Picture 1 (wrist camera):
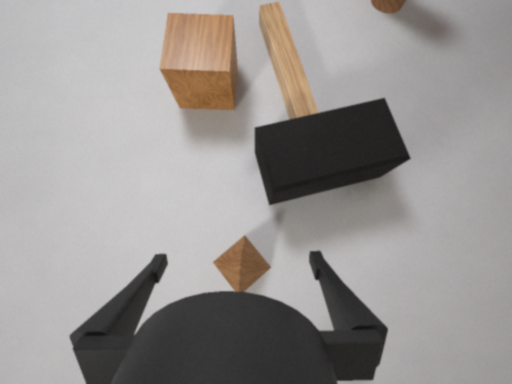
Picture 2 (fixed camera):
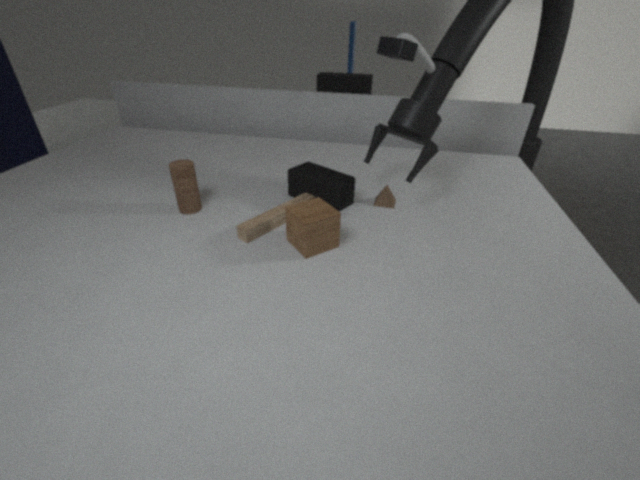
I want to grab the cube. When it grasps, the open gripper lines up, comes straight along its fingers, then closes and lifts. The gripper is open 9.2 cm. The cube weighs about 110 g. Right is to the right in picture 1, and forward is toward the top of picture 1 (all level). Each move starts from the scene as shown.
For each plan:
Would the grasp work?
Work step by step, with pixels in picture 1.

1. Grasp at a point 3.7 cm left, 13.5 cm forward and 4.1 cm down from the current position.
Open fingertips: (155, 108) and (253, 107)
Their height above the table: 2.0 cm
Way in: clear.
Between the pads: nothing. They close 0.9 cm to the side of it.
Answer: No.

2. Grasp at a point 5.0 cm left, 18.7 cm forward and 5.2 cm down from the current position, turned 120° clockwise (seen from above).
Open fingertips: (171, 103) and (219, 37)
Their height above the table: 0.8 cm
Way in: clear.
The fingers overlap it by 4.0 cm from their tips.
They meet a corner or a slope.
That's too steep for friction to hold.
Answer: No.

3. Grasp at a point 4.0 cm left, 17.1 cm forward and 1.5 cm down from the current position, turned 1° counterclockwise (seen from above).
Open fingertips: (143, 55) and (249, 52)
Their height above the table: 4.6 cm
Way in: clear.
The fingers overlap it by 1.5 cm from their tips.
Width at the pads: 5.7 cm
Once gripped, the pads press on it about 5° from head-on.
Weight: about 110 g
Center of mass: (204, 65)
The pads can hold that.
Answer: Yes.
